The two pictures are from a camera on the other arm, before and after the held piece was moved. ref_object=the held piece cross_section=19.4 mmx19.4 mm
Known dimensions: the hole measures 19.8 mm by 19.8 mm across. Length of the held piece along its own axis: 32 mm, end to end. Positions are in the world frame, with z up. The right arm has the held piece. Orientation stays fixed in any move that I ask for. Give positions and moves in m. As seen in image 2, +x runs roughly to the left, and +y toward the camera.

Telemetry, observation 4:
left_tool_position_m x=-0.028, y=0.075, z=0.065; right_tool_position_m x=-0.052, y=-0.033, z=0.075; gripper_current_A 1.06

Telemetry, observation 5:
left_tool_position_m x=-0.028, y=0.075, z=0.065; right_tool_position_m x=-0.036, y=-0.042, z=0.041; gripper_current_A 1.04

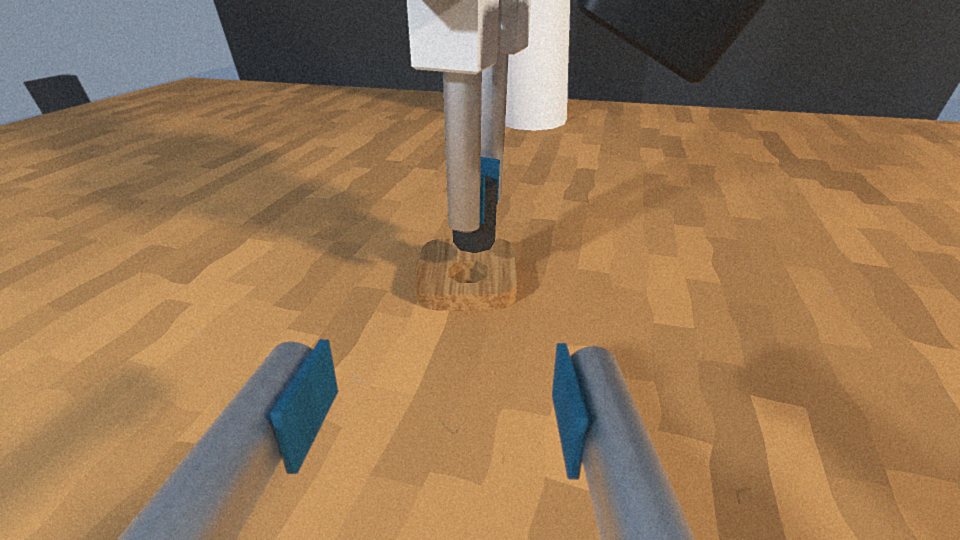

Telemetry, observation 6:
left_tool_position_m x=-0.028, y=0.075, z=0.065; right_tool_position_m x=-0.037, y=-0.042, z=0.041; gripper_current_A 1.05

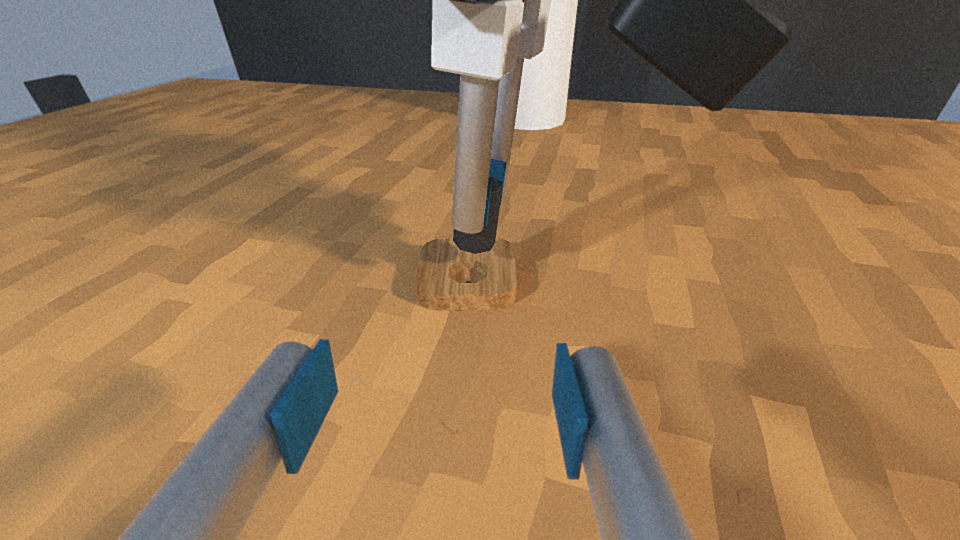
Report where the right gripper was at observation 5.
x=-0.036, y=-0.042, z=0.041

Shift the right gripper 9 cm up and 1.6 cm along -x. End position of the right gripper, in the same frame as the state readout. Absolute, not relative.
x=-0.053, y=-0.042, z=0.131

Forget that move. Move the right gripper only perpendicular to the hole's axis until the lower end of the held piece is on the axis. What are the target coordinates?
x=-0.034, y=-0.037, z=0.041
